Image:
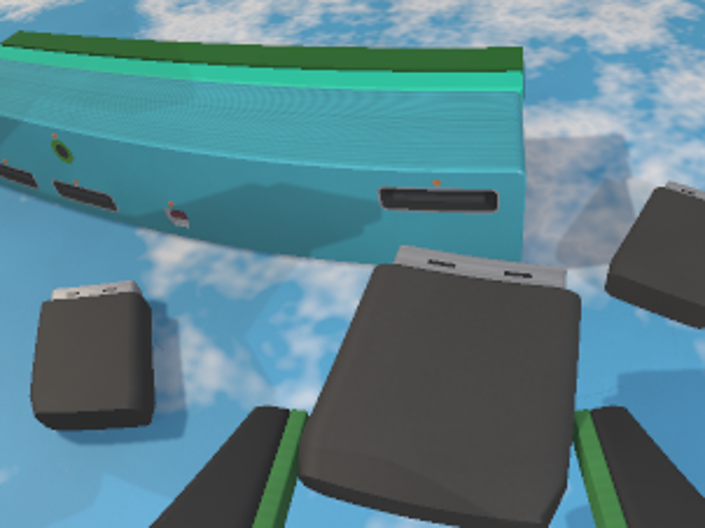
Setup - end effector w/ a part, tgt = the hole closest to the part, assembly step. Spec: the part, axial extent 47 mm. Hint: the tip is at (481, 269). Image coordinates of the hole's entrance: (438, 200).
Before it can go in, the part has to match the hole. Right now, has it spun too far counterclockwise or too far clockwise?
clockwise
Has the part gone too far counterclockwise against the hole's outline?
No
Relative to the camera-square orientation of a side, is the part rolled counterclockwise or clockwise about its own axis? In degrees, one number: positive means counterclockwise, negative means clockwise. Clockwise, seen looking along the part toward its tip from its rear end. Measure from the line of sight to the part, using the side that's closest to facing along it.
3.9
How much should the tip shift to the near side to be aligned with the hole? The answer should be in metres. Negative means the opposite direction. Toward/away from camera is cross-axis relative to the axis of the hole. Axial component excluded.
-0.0240
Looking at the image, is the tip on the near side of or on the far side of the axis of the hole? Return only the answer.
Near side
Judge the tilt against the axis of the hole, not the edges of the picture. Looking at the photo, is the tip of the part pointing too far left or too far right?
It's pointing too far right.
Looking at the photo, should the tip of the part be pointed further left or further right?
It should be pointed further left.
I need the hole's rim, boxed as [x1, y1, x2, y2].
[379, 187, 497, 211]
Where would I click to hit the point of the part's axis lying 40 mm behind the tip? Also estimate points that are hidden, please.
(431, 471)
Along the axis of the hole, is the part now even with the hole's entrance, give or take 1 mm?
No
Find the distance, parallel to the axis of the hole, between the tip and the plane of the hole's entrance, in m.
0.0409 m
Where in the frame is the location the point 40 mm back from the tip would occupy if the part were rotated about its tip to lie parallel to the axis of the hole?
(468, 476)
